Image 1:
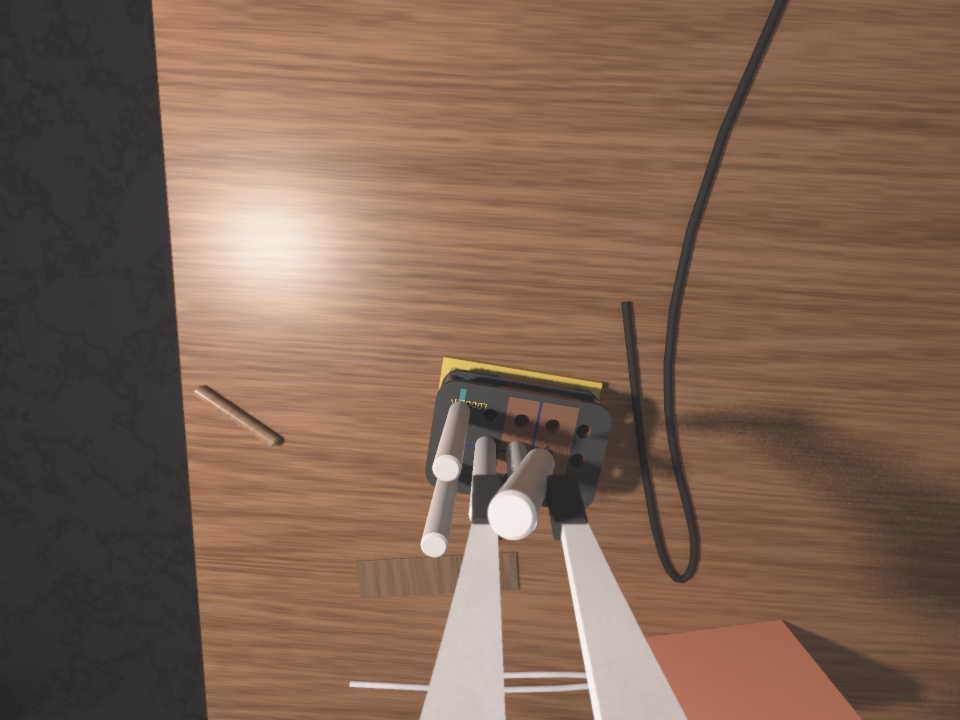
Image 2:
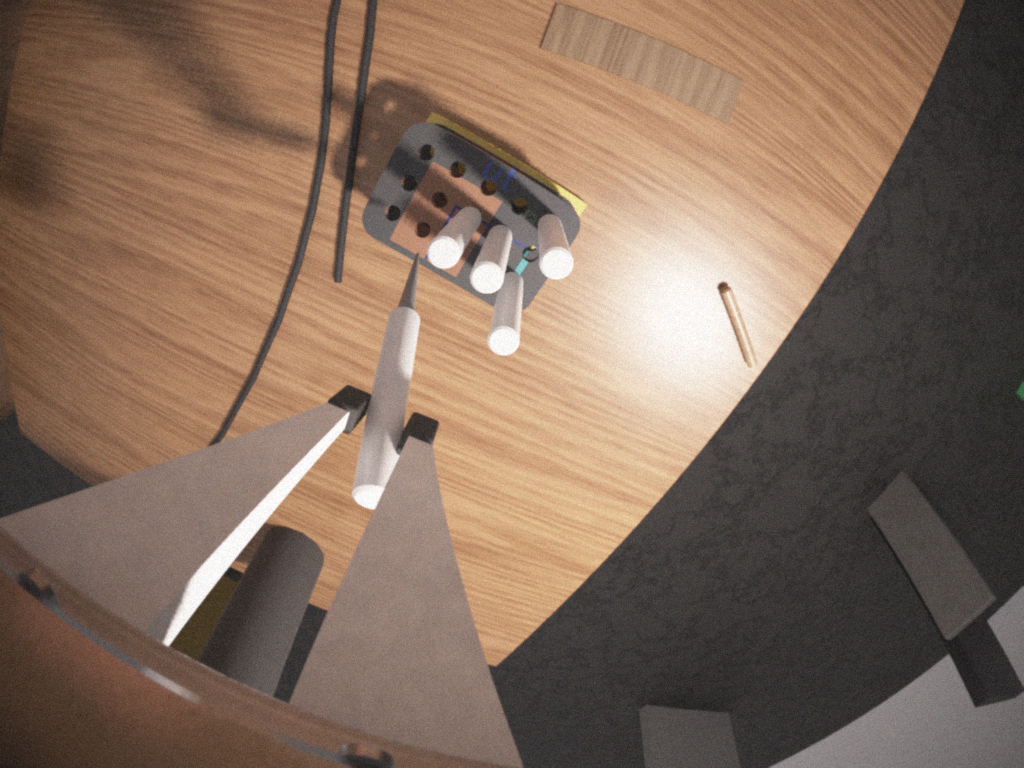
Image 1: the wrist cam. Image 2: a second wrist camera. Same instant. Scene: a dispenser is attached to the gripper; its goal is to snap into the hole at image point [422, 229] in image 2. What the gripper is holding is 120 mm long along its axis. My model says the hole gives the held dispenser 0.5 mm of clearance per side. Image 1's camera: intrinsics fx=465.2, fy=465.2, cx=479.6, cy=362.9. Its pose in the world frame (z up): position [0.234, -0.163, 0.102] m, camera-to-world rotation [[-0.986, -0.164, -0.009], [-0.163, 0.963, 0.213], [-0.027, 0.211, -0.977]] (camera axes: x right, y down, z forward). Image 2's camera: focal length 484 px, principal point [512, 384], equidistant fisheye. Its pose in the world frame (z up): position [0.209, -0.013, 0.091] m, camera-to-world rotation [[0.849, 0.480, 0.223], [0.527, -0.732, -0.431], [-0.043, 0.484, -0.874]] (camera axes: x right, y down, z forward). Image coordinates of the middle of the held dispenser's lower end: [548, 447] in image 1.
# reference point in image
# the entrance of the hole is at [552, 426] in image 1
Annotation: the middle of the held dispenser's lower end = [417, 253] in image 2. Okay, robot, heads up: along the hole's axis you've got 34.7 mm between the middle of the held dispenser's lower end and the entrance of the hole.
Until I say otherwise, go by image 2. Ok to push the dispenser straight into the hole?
Not yet. Swing the dispenser's rear end 5 deg left and 17 deg up in the image, pivoting on its tip. Shift the dispenser 5.4 mm left and 4.2 mm up in the image. Then push it straight in.
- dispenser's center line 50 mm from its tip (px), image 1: [538, 464]
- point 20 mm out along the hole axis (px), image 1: [557, 439]
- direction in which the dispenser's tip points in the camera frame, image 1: [0.21, 0.04, 0.98]
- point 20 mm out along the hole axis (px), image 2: [413, 238]
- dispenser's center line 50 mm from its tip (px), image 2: [402, 326]
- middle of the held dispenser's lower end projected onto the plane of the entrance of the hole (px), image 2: [433, 237]
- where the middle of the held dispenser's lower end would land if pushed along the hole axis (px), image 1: [540, 423]
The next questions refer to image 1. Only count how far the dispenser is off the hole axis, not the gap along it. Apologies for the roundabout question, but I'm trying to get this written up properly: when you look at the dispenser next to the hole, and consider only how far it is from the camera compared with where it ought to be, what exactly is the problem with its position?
It's too close to the camera
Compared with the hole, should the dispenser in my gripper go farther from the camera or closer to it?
It should go farther from the camera.
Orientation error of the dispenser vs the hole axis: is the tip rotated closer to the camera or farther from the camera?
farther
